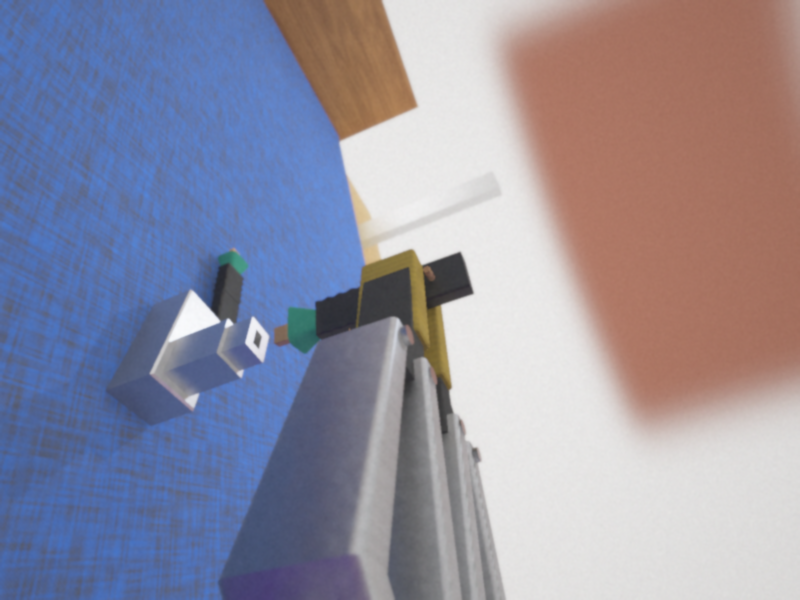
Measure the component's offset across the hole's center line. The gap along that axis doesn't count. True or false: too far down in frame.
True
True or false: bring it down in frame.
False
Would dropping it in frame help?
No
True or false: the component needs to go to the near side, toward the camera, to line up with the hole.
False
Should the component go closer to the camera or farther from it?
Farther
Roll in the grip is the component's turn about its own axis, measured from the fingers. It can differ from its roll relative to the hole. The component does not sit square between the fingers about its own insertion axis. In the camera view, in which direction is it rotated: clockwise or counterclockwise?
Counterclockwise
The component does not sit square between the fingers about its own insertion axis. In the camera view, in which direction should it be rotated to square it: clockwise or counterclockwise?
Clockwise
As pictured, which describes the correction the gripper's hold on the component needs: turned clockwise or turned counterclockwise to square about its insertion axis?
It needs to be turned clockwise.
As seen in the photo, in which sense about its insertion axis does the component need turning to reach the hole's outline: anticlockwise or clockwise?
clockwise
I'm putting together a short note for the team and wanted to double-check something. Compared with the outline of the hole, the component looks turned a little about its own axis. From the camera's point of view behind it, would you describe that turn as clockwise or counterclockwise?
Counterclockwise
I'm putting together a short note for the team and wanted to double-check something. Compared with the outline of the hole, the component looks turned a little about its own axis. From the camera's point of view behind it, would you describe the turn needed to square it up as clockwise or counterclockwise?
Clockwise
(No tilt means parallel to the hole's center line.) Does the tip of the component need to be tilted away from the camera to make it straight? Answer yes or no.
no
